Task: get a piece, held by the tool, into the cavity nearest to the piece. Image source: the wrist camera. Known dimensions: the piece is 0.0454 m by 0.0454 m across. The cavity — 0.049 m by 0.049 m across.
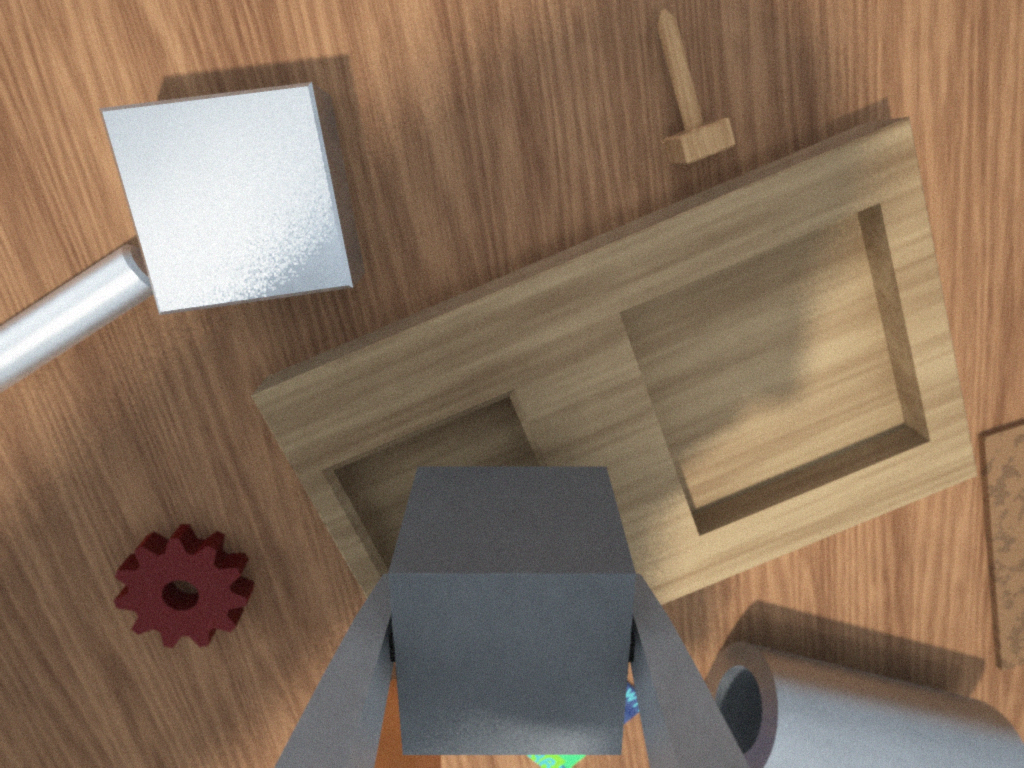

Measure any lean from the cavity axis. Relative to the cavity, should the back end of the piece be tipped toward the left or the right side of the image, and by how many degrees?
Toward the right side, 6.1 degrees

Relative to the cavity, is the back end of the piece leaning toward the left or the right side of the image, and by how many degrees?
Toward the left side, 6.1 degrees

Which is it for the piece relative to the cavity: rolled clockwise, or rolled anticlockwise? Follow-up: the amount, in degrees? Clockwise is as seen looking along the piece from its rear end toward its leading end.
21.9° clockwise

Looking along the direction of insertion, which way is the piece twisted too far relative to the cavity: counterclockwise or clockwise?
clockwise

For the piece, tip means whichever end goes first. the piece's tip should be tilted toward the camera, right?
no

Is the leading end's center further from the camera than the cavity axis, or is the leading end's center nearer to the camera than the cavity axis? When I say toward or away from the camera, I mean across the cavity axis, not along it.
further

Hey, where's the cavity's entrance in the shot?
[459, 515]

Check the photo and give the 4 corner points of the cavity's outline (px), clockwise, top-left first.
[332, 473], [510, 399], [577, 553], [413, 621]

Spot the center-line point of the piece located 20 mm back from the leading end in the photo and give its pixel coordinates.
[511, 598]

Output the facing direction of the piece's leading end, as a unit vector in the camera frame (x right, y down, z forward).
[0.00, -0.36, 0.93]

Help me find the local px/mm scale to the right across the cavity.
3.8

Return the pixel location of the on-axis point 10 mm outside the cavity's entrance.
[460, 534]

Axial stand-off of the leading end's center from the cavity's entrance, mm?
10 mm

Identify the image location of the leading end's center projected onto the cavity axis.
[460, 535]

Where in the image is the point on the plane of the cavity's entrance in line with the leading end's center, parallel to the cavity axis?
[508, 525]
